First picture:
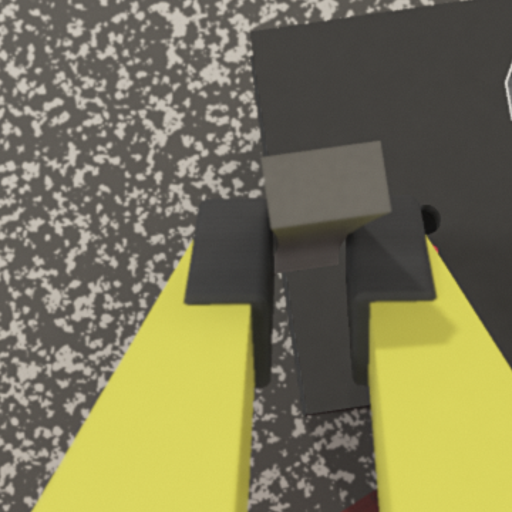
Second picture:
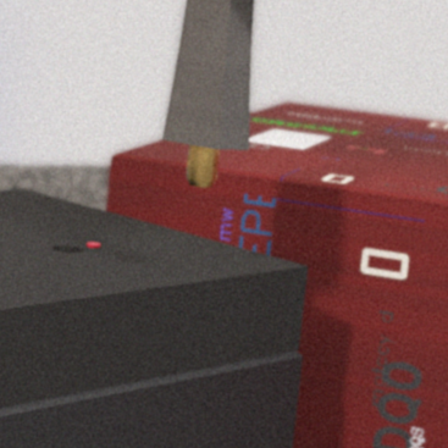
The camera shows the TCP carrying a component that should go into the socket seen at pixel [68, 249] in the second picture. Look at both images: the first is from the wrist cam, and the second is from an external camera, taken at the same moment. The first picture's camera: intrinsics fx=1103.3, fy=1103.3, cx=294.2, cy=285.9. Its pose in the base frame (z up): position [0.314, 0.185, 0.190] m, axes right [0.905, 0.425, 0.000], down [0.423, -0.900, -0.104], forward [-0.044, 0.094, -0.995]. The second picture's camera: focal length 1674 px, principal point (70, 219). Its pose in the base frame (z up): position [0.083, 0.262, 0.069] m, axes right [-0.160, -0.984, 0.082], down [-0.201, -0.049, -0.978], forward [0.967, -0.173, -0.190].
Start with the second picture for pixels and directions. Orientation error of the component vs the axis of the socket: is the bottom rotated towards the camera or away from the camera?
towards

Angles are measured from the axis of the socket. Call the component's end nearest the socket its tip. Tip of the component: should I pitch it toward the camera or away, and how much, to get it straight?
Away, 3°

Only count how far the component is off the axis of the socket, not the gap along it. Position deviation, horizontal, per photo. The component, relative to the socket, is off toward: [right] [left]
Right

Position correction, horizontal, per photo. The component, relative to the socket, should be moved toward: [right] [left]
Left

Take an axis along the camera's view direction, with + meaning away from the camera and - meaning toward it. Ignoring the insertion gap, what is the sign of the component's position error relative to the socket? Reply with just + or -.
-

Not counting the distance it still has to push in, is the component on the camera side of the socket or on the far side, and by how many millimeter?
On the camera side, 12 mm.
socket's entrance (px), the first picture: (425, 219)
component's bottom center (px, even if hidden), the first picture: (295, 251)
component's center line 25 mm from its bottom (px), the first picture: (304, 232)
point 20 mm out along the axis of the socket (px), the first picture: (442, 196)
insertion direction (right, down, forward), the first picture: [0.00, 0.10, 0.99]
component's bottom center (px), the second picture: (200, 185)
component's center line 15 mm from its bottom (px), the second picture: (212, 77)
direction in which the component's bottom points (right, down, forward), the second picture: [-0.09, 0.99, 0.13]
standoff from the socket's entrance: 13 mm
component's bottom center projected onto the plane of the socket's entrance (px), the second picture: (191, 278)
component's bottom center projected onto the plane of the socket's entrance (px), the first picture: (295, 262)
